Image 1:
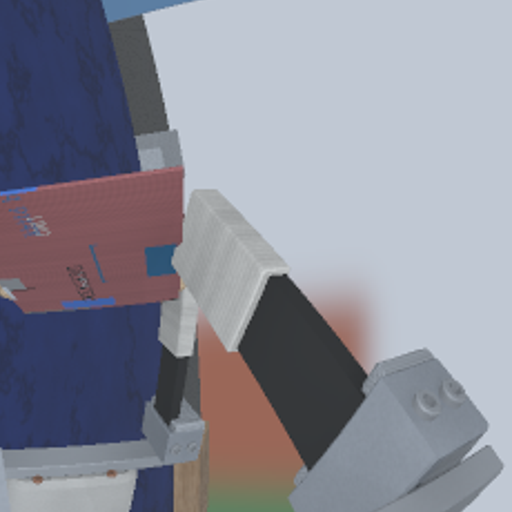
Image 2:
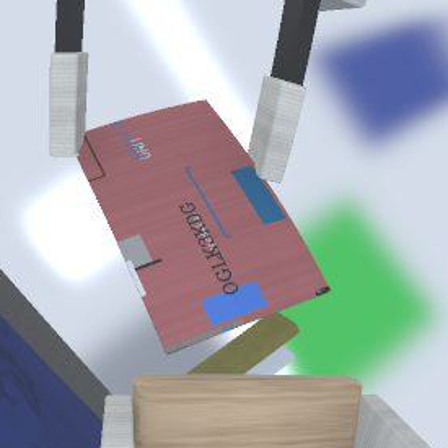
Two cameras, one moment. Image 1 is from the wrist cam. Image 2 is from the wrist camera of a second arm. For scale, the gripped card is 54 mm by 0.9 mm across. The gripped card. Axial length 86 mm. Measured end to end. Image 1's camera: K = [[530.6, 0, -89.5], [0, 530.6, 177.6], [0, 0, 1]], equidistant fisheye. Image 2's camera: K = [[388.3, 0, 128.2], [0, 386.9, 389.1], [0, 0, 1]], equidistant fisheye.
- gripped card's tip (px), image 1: (101, 306)
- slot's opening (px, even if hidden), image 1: (90, 283)
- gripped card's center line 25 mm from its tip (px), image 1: (91, 283)
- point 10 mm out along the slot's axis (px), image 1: (97, 283)
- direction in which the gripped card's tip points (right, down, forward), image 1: [0.43, 0.49, 0.76]
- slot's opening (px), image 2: (248, 379)
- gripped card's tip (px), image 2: (255, 320)
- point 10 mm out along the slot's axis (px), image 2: (249, 346)
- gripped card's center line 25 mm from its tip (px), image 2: (217, 245)
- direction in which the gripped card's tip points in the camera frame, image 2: [0.37, 0.92, -0.14]
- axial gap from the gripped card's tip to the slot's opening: 18.1 mm
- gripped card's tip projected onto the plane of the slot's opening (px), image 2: (252, 384)
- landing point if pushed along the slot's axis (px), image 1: (88, 304)
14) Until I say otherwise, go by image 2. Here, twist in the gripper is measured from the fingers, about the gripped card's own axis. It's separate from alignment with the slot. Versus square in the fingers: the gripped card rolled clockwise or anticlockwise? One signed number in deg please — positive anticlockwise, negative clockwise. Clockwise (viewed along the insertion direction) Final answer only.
-6
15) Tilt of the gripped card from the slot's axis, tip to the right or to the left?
right
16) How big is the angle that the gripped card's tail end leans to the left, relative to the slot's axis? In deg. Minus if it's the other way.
+27
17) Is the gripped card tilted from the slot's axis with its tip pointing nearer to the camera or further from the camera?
nearer
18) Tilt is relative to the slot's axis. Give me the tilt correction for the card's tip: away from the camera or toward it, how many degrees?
Away from the camera, 13°
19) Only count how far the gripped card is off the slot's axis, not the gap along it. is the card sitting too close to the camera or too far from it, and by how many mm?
too close to the camera, 7.7 mm
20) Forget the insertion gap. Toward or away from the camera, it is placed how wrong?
Too much toward the camera
